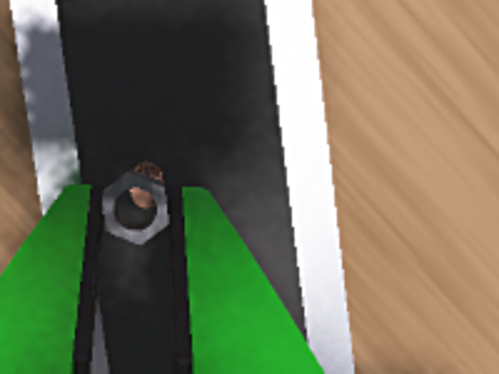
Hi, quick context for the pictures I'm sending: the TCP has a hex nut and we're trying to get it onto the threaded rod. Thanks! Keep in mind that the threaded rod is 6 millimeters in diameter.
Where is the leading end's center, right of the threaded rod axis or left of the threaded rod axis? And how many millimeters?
Left, 1.8 mm
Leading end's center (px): (136, 202)
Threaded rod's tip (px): (147, 191)
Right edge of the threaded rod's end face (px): (164, 192)
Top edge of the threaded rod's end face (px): (147, 175)
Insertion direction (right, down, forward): [0.04, -0.08, 1.00]
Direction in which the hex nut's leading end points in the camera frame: [0.08, -0.08, 0.99]

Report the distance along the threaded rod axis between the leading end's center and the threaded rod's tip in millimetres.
Unclear when looking along the axis: probably 4 to 17 mm. A side view would settle it.
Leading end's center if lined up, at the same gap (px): (148, 201)
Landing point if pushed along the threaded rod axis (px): (136, 192)
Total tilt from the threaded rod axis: 2.2°
